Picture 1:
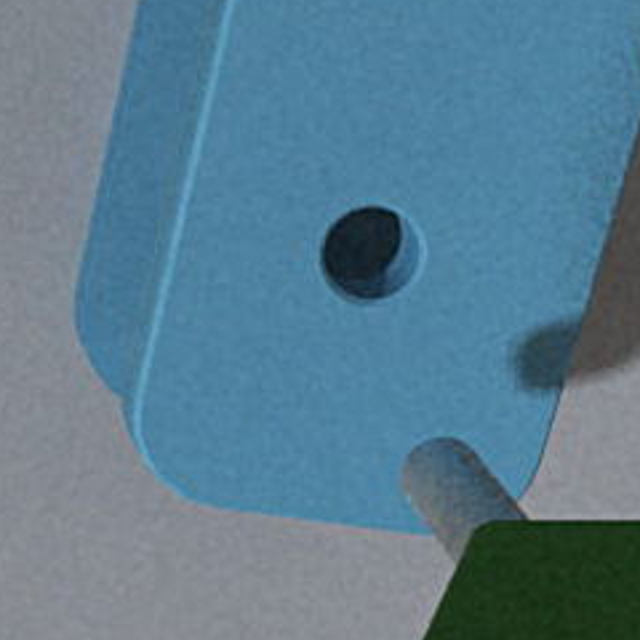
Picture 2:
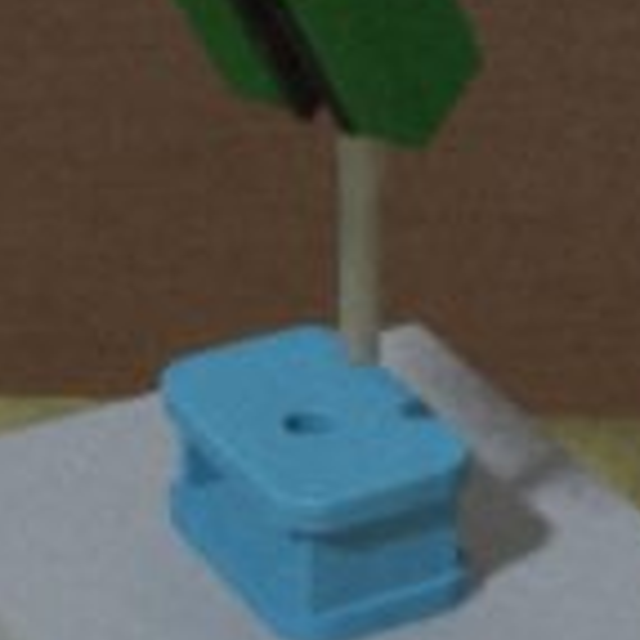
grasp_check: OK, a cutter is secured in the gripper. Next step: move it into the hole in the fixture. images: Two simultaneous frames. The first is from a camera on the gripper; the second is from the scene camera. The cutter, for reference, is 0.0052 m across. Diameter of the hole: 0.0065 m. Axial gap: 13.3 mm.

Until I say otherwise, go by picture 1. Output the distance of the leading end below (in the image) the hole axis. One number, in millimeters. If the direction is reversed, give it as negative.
10.1
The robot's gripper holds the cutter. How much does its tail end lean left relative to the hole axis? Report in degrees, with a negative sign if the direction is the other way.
0
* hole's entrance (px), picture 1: [374, 255]
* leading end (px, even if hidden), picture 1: [437, 470]
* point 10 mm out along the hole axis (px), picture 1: [419, 303]
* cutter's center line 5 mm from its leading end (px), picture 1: [462, 503]
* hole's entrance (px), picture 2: [309, 421]
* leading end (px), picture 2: [360, 356]
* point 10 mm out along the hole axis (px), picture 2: [307, 353]
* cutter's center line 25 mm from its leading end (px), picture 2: [360, 176]
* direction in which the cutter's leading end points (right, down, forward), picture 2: [0.00, 0.77, 0.64]
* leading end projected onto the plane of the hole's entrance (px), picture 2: [362, 448]
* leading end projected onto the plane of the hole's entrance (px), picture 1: [377, 397]
